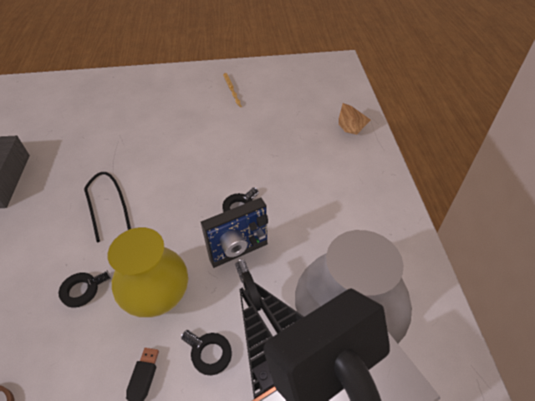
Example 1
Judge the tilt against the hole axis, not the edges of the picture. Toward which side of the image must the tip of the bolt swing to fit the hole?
Left

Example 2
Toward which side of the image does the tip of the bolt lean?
Right

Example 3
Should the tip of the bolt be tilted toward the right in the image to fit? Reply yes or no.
no

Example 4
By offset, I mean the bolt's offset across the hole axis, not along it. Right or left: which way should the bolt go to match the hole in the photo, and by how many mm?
Right, 3.1 mm
